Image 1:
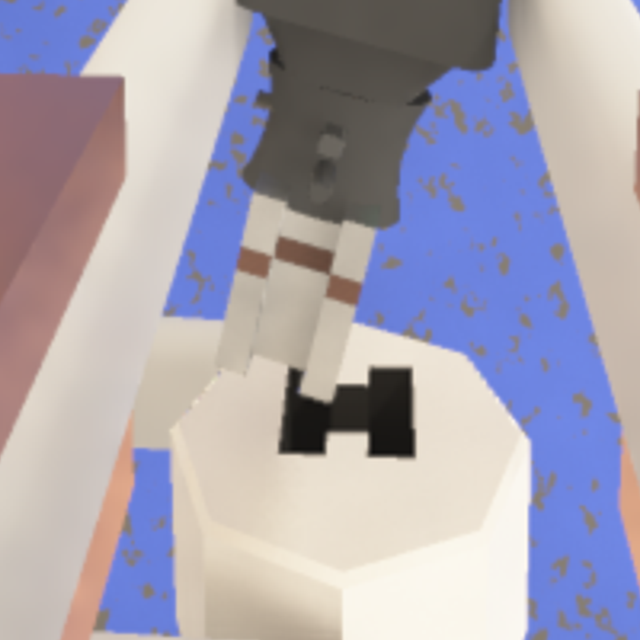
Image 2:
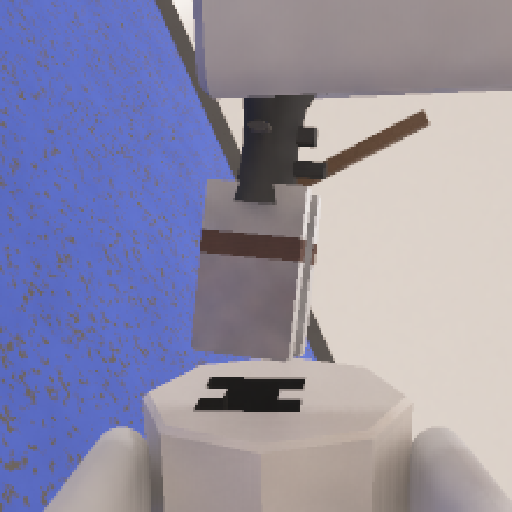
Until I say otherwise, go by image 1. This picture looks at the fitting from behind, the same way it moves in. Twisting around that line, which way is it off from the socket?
Clockwise.
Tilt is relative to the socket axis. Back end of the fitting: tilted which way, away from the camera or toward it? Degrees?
Toward the camera, 7°
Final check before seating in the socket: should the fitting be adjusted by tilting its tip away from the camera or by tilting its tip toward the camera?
It should be adjusted by tilting its tip 7° toward the camera.
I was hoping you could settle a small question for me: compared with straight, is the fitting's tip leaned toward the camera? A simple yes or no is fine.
No
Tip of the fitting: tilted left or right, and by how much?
Left by 12°
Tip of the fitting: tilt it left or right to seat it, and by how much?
Right by 12°
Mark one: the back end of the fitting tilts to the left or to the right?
right
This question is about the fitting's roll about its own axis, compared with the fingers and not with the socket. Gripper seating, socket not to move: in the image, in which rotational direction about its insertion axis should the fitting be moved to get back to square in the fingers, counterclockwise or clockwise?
Counterclockwise
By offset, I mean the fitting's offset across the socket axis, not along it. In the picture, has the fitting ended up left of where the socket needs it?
Yes
